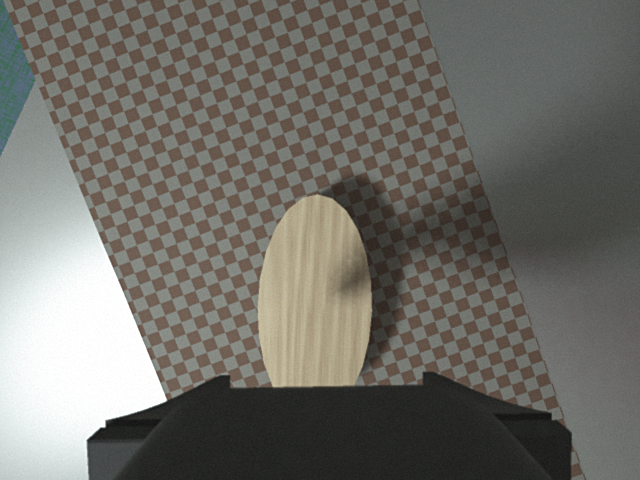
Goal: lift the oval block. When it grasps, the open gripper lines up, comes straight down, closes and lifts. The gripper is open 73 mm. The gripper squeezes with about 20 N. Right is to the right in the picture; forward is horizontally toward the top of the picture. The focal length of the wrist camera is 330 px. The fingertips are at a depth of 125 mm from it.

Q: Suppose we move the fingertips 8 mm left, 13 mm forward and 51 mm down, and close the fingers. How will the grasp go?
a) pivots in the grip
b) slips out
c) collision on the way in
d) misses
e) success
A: d

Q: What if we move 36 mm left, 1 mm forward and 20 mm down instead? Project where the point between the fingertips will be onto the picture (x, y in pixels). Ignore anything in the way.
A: (243, 359)

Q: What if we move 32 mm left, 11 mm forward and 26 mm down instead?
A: (256, 331)

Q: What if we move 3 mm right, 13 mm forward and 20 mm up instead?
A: (337, 374)

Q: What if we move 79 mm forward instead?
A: (326, 175)
